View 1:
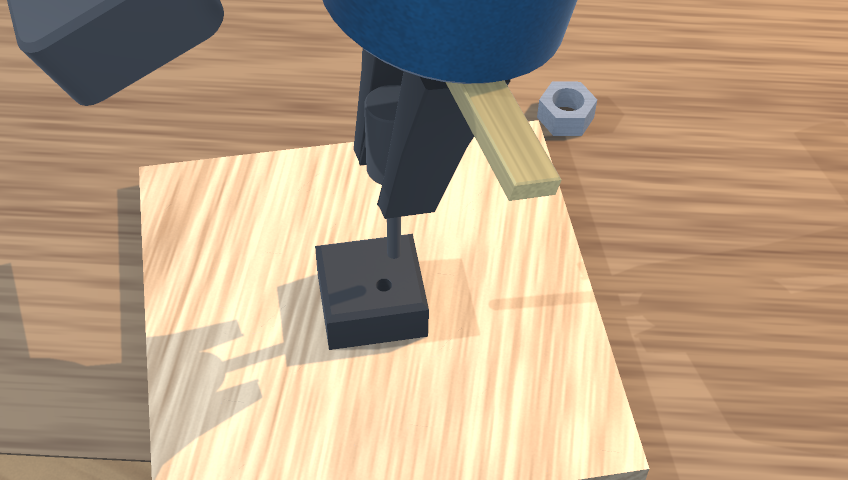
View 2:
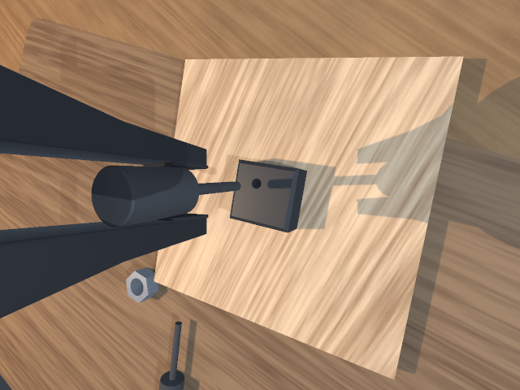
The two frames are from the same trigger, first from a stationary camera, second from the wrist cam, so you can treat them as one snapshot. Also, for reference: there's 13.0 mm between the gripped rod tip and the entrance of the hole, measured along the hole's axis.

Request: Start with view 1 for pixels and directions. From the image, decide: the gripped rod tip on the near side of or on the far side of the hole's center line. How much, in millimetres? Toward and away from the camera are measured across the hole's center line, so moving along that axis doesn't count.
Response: Far side, 2.6 mm

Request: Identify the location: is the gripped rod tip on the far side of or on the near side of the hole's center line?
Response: Far side

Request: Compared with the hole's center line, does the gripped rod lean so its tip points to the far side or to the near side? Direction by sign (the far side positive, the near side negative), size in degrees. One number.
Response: -3.6

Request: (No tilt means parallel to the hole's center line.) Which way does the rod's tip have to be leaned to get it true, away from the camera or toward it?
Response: Away

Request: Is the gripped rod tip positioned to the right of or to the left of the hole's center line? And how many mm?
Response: Right, 3.3 mm

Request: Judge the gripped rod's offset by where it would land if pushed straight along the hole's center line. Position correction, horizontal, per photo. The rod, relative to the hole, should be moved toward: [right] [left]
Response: Left
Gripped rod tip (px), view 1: (394, 253)
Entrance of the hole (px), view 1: (383, 284)
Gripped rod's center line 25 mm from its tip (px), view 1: (393, 198)
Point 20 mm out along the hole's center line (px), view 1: (383, 246)
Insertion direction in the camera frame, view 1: [-0.02, 0.62, 0.79]
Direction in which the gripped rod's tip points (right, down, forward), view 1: [-0.01, 0.66, 0.75]
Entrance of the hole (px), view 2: (256, 183)
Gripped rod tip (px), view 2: (236, 186)
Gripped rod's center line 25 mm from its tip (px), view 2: (203, 188)
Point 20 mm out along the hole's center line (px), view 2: (237, 182)
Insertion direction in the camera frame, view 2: [0.39, 0.00, 0.92]
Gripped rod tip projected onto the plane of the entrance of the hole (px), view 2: (249, 186)
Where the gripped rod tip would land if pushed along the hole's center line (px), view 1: (394, 278)
